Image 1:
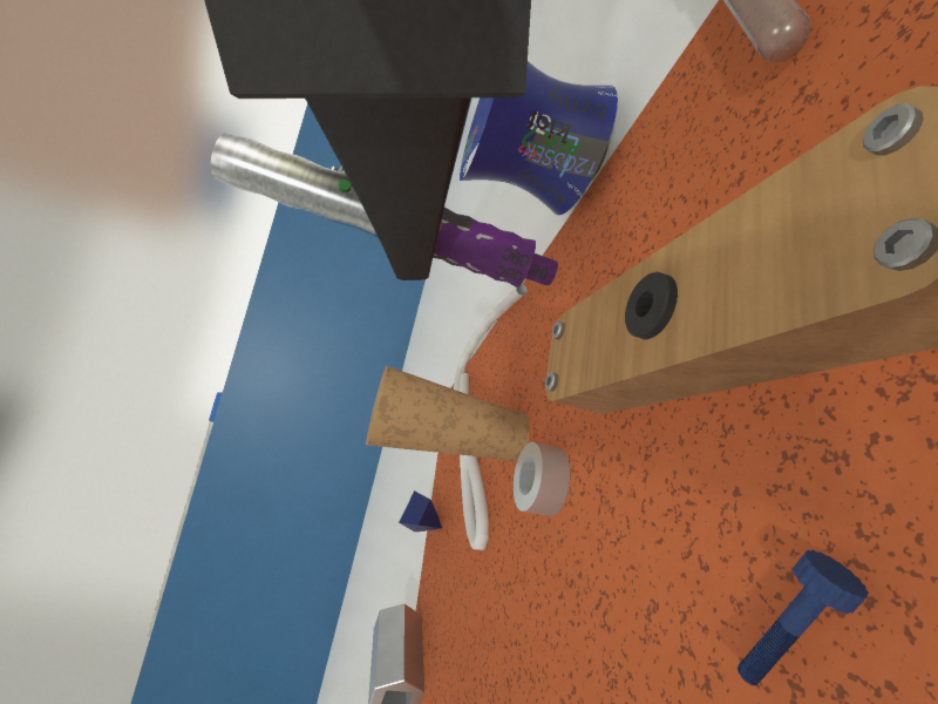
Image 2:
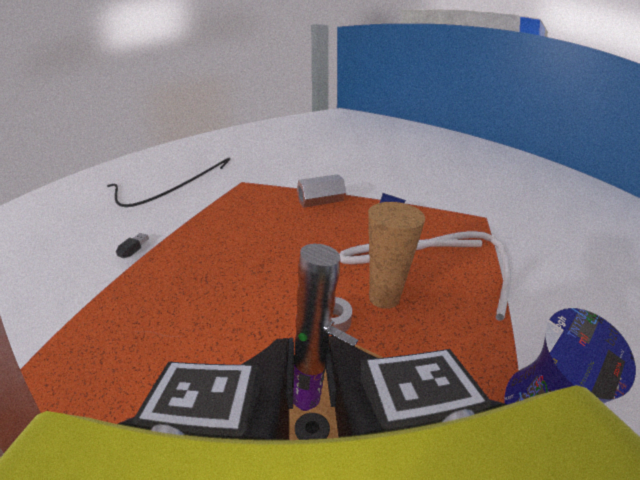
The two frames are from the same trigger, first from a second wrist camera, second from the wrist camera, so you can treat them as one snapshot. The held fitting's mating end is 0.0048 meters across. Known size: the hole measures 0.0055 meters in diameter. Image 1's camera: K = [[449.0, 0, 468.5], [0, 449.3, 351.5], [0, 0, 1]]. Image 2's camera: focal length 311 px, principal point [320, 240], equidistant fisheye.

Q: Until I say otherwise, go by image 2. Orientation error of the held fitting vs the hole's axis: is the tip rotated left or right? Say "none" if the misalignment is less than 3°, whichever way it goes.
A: Left

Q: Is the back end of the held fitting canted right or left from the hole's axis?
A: Right

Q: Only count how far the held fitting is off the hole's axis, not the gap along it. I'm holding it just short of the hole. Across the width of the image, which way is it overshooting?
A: To the left.

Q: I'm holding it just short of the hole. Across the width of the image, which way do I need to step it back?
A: To the right.

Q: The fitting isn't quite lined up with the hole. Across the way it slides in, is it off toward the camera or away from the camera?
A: toward

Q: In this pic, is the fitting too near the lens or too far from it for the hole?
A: Too near

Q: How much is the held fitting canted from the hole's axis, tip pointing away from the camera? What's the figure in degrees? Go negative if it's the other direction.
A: 0

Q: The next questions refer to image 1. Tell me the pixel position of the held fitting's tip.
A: [552, 273]

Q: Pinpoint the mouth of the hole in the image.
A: [644, 303]

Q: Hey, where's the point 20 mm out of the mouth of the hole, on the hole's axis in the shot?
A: [553, 274]

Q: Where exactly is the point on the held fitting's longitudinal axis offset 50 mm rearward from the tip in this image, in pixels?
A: [279, 176]

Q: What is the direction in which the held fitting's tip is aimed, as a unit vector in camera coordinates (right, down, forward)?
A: [0.94, 0.30, 0.15]

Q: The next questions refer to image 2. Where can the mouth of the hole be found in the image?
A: [312, 427]

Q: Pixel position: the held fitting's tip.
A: [305, 404]

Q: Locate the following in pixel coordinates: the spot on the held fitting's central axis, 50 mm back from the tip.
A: [316, 290]

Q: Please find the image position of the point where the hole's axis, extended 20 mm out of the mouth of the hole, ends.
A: [310, 403]

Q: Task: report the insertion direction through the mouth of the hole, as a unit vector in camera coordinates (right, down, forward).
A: [0.01, 0.85, 0.53]

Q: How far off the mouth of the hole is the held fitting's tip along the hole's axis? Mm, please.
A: 21 mm

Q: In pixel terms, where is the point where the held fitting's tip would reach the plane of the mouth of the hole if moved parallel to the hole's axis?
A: [307, 429]

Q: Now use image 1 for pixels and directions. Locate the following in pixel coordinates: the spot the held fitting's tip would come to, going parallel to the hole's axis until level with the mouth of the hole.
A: [649, 305]
